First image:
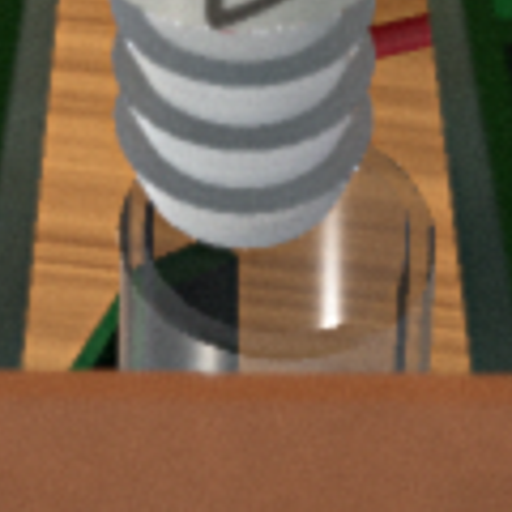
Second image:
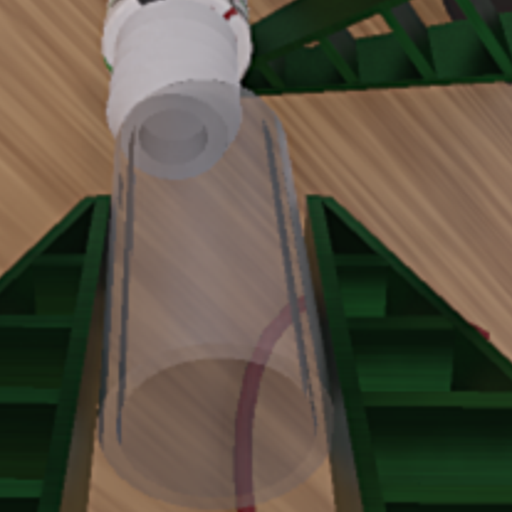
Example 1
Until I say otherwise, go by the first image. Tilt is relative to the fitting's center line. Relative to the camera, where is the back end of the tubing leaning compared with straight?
Toward the camera
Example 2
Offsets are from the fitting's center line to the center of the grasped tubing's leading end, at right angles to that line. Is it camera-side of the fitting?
Yes.
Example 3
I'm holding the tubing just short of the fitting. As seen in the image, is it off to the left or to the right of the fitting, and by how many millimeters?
To the right, 2 mm
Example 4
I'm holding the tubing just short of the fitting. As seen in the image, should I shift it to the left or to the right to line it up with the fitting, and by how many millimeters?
To the left, 2 mm
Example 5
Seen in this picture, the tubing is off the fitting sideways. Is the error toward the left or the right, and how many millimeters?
Toward the right, 2 mm
